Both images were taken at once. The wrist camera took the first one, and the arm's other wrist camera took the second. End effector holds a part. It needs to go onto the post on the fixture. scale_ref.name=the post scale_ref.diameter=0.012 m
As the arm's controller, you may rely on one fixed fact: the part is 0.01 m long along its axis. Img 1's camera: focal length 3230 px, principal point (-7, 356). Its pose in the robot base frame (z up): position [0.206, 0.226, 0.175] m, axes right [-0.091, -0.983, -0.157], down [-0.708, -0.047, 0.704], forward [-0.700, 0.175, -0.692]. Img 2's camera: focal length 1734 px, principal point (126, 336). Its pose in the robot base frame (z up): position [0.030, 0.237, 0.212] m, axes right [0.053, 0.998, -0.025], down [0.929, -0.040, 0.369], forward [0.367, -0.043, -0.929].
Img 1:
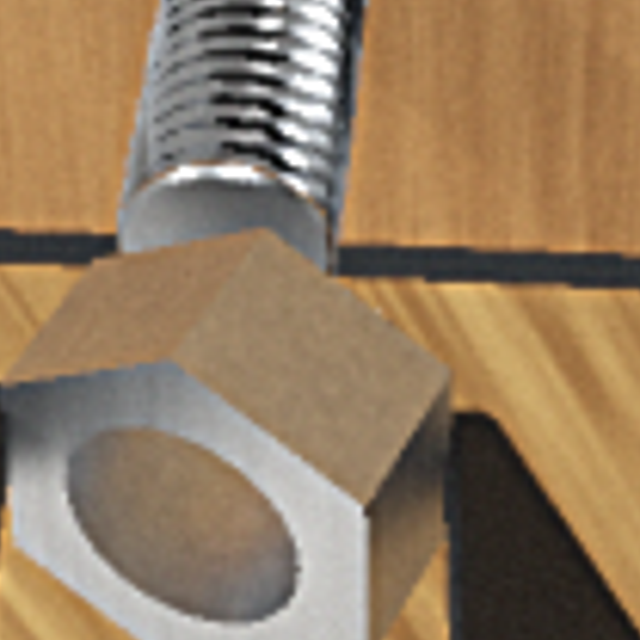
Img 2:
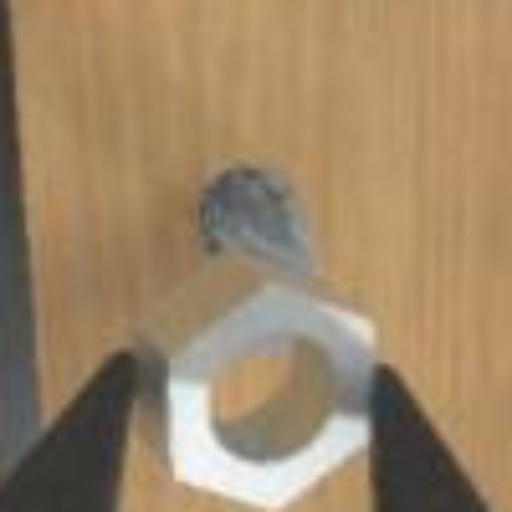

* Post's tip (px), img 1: (224, 252)
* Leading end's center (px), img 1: (274, 391)
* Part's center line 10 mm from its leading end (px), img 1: (182, 524)
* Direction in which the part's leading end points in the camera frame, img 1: [0.49, -0.63, 0.60]
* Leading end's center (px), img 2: (230, 357)
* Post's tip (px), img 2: (263, 304)
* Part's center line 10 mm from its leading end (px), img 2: (272, 398)
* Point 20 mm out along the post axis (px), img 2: (275, 384)
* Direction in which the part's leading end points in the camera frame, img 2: [-0.32, -0.35, 0.88]
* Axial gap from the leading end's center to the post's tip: 11 mm
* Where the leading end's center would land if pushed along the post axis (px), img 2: (226, 315)
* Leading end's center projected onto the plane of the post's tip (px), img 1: (294, 241)
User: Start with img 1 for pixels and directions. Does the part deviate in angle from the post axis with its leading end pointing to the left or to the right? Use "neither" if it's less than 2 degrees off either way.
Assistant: Right
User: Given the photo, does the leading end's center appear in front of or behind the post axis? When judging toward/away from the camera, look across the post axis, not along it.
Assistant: In front
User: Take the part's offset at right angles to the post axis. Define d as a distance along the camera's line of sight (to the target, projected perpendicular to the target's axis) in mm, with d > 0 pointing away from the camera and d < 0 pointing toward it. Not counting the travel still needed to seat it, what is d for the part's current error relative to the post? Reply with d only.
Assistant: -2
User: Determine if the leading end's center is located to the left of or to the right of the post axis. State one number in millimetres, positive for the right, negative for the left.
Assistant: 4
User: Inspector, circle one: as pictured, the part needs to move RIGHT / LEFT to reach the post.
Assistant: Left
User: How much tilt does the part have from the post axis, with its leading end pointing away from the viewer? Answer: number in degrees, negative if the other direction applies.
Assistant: -2
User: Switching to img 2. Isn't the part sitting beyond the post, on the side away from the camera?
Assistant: Yes
